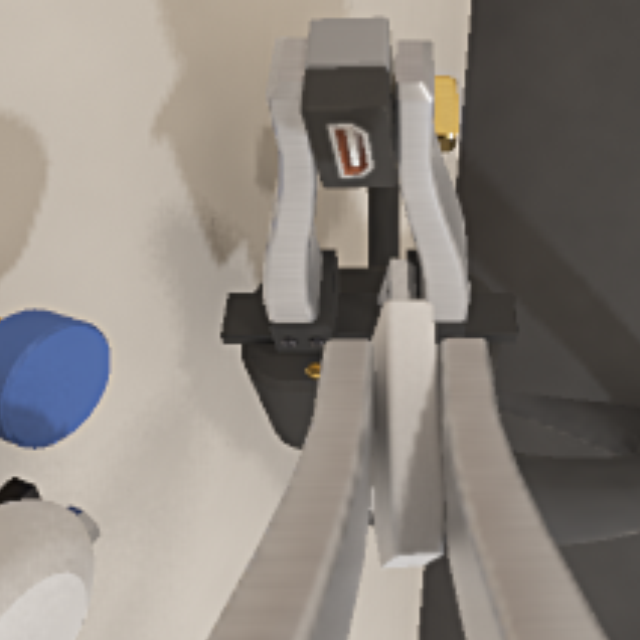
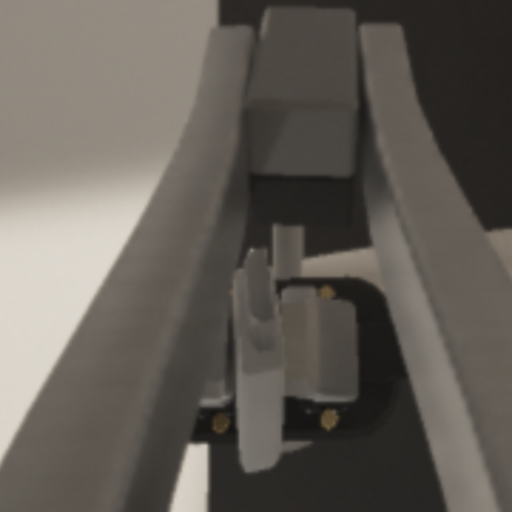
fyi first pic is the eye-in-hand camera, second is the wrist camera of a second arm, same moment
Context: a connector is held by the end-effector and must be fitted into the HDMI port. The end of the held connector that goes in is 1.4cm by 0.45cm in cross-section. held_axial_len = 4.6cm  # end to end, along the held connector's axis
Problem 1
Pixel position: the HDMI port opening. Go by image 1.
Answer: [352, 151]
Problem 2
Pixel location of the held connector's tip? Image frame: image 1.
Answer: [397, 277]
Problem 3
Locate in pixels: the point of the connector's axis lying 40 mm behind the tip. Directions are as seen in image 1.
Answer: [408, 518]
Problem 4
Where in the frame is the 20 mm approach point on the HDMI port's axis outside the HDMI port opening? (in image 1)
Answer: [348, 241]
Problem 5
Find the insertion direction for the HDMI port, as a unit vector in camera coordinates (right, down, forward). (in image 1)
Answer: [-0.04, -0.86, 0.51]
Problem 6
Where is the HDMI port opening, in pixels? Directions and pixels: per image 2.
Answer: [306, 163]
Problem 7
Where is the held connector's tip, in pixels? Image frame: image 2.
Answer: [258, 282]
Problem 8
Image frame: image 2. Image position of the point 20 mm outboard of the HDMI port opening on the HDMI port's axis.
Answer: [306, 244]
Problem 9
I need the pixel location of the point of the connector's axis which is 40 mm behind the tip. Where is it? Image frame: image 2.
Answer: [256, 408]
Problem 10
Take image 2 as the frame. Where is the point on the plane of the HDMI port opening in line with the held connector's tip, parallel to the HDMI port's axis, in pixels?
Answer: [253, 179]
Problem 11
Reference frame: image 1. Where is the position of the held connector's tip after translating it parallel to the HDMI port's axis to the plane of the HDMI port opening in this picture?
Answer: [397, 162]
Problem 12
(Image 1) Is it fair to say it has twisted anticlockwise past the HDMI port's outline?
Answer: No
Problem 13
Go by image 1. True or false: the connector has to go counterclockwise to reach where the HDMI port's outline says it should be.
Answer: True.
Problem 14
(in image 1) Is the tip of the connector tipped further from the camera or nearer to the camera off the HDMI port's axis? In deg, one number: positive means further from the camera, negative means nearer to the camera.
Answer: 0
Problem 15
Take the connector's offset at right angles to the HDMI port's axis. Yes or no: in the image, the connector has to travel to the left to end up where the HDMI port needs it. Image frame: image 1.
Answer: Yes
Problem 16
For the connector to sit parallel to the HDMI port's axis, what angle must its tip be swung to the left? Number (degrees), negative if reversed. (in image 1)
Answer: -3
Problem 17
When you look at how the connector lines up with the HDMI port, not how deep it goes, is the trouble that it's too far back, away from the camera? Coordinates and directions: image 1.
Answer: Yes
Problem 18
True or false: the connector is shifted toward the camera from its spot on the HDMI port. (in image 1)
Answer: False
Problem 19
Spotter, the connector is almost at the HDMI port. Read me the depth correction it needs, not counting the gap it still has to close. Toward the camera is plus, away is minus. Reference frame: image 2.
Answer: -2.7 mm
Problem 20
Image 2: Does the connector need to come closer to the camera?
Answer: No.
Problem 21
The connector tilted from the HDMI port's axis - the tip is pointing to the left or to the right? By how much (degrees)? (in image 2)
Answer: Right, 3 degrees
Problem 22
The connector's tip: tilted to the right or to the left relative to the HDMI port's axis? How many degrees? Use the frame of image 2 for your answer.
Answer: Right, 3 degrees
